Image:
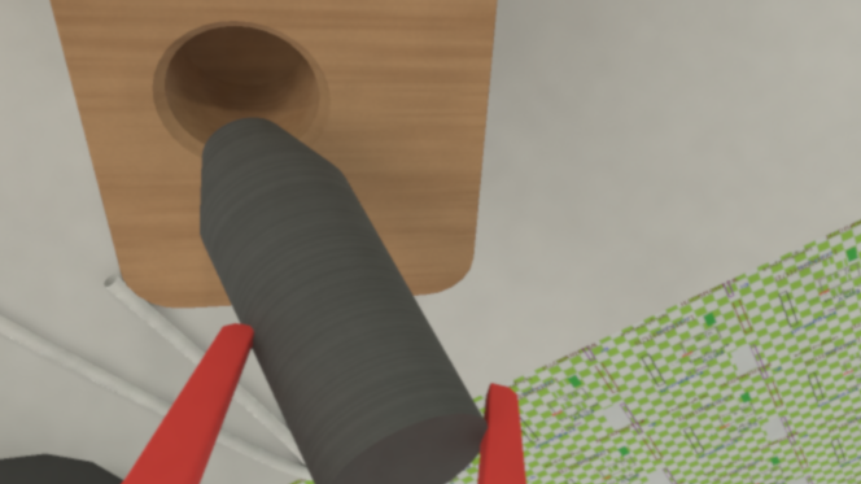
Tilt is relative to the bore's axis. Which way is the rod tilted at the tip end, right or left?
Left
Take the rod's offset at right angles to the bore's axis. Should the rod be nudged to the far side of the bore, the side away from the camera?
No
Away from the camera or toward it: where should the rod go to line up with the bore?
Toward it
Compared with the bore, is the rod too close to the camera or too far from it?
Too far
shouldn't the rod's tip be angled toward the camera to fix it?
no
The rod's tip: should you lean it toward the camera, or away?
away
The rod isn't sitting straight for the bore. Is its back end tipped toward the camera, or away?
Away
